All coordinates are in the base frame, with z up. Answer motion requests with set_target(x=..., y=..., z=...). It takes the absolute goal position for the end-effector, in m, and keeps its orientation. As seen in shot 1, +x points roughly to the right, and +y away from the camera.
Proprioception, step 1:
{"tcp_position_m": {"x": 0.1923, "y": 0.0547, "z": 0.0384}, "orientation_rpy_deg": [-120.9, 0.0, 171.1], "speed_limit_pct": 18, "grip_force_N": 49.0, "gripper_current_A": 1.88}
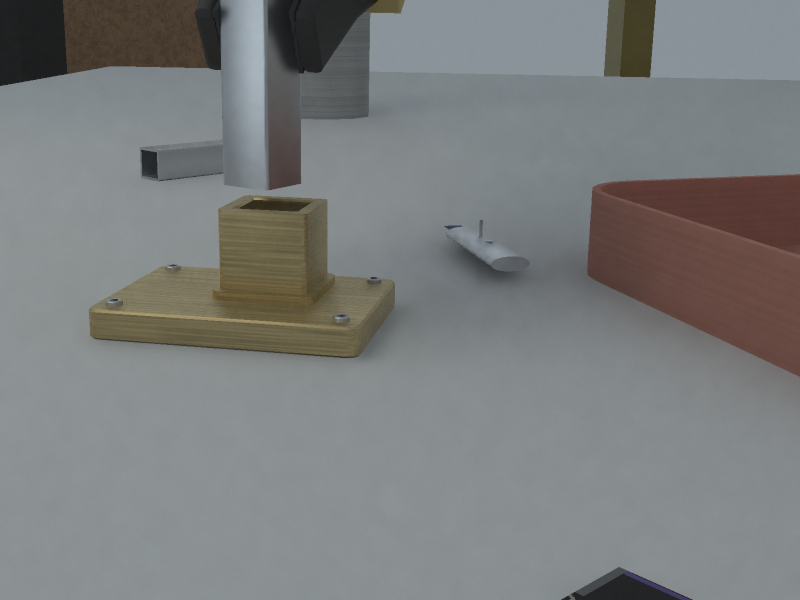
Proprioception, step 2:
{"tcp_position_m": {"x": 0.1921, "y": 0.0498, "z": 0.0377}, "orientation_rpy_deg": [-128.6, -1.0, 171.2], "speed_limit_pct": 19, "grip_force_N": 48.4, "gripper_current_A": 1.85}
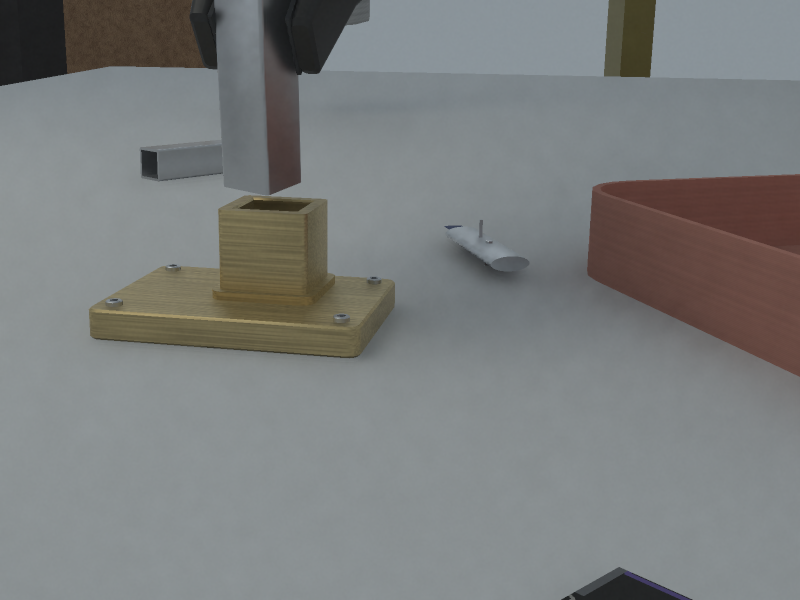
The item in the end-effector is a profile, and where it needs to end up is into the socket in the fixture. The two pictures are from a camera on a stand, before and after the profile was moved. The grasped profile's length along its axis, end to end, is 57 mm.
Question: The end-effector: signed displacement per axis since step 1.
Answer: {"x": -0.0002, "y": -0.0049, "z": -0.0007}
